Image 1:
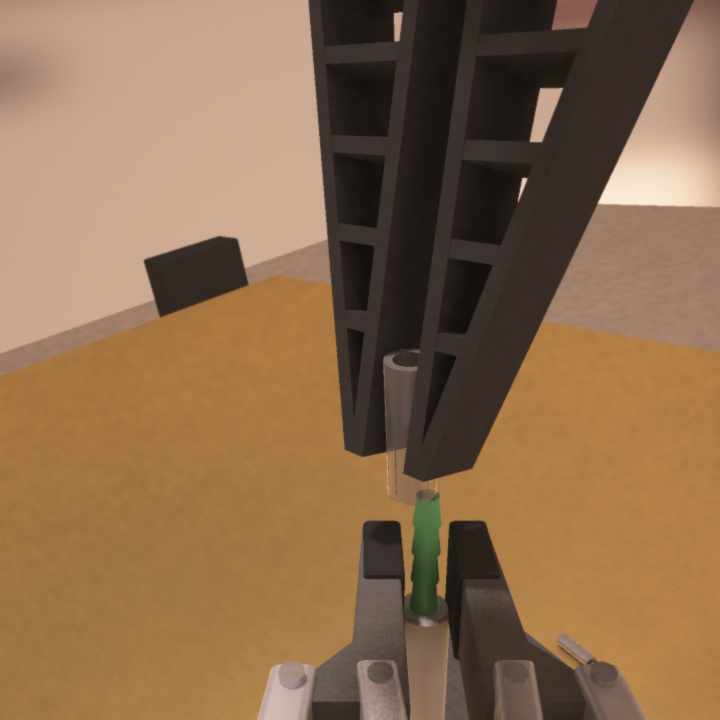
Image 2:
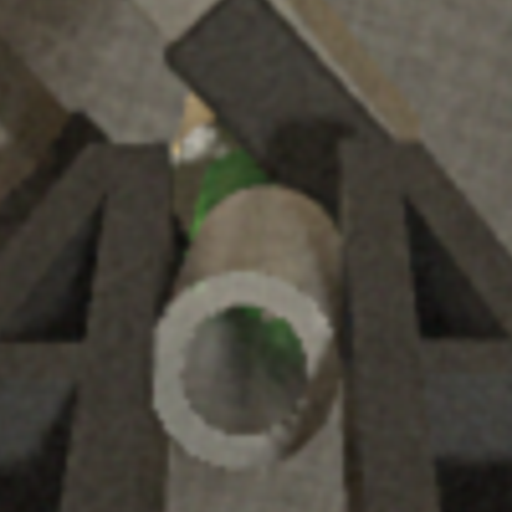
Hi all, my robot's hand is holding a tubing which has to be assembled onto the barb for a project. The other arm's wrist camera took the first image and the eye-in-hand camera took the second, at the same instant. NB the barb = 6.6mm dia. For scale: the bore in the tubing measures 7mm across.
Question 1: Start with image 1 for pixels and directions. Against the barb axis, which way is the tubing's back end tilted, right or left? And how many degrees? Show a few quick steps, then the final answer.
Leading end at [412, 491]
30 mm back along its center line: [409, 367]
If it were straight, that would be at [415, 363]
The difference has a component of 5.6 px left
At about 4.96 px/mm, that's 5.6 / 4.96 = 1.1 mm
Its back end leans asin(1.1 / 30) = 2° that way, so its leading end points right
Answer: left, 2°
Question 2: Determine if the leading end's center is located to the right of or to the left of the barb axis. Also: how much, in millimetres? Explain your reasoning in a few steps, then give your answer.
Leading end at [412, 491], barb at [427, 495]
Gap along the axis ≈ 0.8 mm
Pushed straight on, it lands at [412, 494]
Its miss has a component of 15.9 px left
Scale that way ≈ 4.6 px/mm
Offset = 15.9 / 4.6 = 3.5 mm
Answer: left, 3.5 mm
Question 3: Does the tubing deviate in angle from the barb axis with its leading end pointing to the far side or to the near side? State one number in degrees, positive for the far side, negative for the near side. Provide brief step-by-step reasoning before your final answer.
If it were straight, the tubing would be seen about 59° from end-on
It's seen about 55° from end-on
Its back end leans 59 - 55 = 4° to the near side, so its leading end points to the far side
Answer: 4
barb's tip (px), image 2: [228, 295]
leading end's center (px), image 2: [267, 265]
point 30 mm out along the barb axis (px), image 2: [207, 445]
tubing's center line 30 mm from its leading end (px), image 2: [245, 362]
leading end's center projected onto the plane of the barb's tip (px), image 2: [267, 262]
